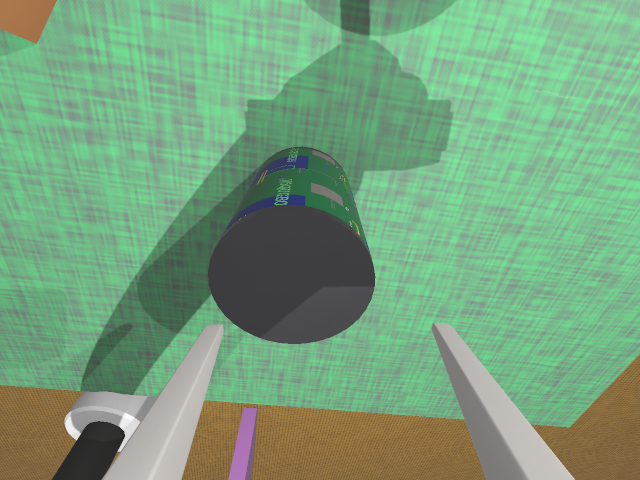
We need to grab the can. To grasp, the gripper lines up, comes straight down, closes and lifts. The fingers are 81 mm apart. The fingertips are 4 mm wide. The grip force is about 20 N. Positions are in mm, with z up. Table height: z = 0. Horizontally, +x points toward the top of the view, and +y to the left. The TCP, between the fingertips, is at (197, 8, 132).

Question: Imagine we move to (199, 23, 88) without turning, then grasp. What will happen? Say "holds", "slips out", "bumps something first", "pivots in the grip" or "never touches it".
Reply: holds

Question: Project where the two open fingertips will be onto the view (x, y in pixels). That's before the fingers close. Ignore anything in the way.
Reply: (216, 260) and (375, 259)
